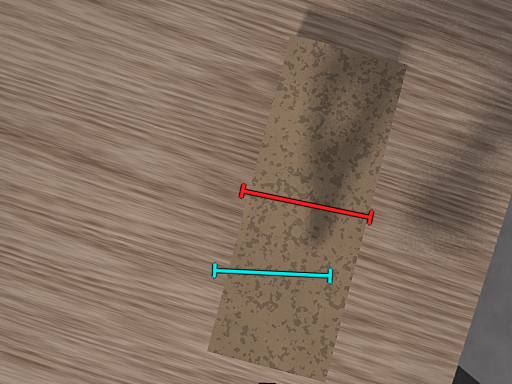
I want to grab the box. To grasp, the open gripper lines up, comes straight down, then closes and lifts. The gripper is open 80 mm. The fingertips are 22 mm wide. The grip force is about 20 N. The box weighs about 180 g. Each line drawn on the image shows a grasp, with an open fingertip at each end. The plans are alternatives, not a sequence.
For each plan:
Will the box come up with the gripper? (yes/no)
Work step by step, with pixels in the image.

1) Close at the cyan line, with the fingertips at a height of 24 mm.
Open fingertips: (214, 270) and (330, 275)
Way in: a finger hits the box at (339, 267).
Answer: no

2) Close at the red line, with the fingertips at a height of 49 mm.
Open fingertips: (242, 190) and (370, 217)
Way in: clear.
Between the pads: nothing. They close 4 mm short of it.
Answer: no
